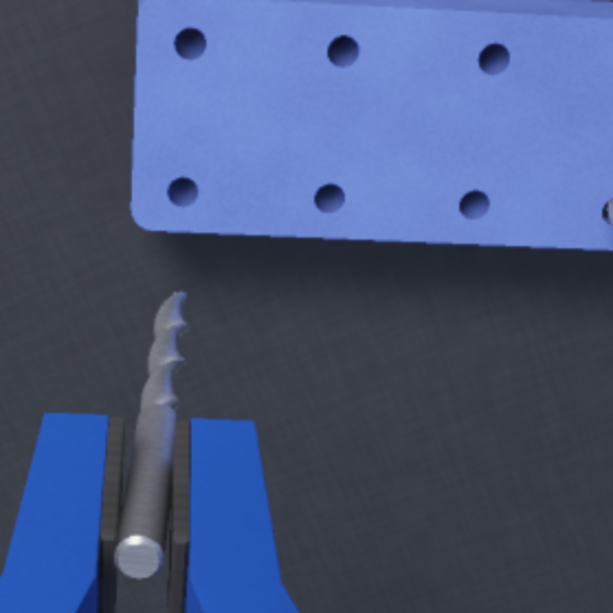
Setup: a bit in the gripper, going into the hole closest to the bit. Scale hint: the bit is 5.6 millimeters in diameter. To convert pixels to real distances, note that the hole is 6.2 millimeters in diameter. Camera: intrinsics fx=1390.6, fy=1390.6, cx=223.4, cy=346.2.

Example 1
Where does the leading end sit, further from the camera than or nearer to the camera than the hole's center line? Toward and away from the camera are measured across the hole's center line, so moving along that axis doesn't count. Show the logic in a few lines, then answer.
Leading end at [175, 305], hole at [182, 192]
Gap along the axis ≈ 53.8 mm
Pushed straight in, it lands at [171, 205]
Its miss has a component of 12.6 px further from the camera
Scale that way ≈ 4.86 px/mm
Offset = 12.6 / 4.86 = 2.6 mm
Final answer: Further
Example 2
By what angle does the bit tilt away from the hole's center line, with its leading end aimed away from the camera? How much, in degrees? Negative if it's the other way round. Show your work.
If it were straight, the bit would be seen about 22° from end-on
It's seen about 21° from end-on
Its rear end leans 22 - 21 = 1° nearer to the camera, so its leading end points further from the camera
Final answer: 1
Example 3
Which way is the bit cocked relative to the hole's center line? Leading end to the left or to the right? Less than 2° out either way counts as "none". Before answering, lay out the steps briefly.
Leading end at [175, 305]
50 mm back along its center line: [155, 443]
If it were straight, that would be at [180, 447]
The difference has a component of 24.5 px to the left
At about 7.74 px/mm, that's 24.5 / 7.74 = 3.2 mm
Its rear end leans asin(3.2 / 50) = 4° that way, so its leading end points to the right
Final answer: Right
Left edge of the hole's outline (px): [167, 192]
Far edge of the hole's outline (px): [183, 207]
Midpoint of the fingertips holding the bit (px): [148, 461]
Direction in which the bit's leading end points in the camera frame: [0.02, -0.38, 0.92]
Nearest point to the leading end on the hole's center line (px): [189, 289]
